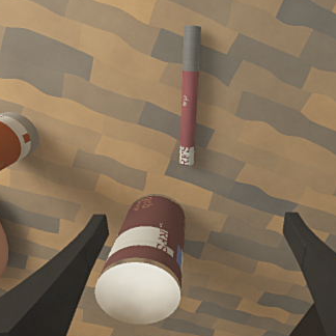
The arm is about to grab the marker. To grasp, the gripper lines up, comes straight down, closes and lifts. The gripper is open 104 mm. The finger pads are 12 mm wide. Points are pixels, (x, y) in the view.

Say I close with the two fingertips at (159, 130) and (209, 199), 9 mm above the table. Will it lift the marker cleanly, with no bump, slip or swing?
No
